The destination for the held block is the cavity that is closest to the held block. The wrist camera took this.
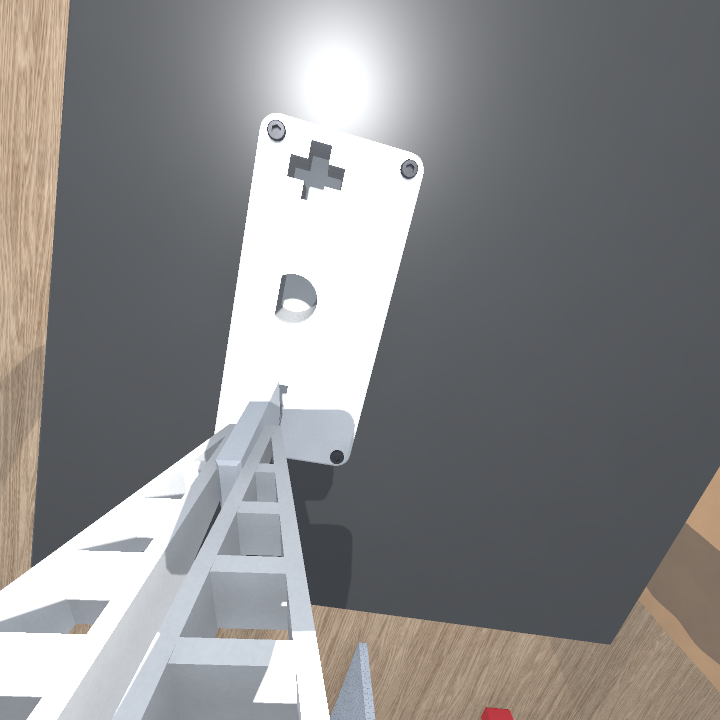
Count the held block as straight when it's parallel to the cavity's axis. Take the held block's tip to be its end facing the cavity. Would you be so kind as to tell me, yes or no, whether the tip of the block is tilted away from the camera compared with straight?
No
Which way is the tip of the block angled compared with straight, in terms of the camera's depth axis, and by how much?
Toward the camera, 6°
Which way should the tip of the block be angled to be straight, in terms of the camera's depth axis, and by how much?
Away from the camera, 6°
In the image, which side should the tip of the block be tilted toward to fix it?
Left
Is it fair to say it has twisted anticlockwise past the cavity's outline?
Yes
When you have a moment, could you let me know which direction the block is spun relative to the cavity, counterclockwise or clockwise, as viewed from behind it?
Counterclockwise
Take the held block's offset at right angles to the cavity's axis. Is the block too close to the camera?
Yes.
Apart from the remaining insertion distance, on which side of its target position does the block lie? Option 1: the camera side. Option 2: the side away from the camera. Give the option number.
1
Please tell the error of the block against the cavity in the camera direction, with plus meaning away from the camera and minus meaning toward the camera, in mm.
-4.4 mm
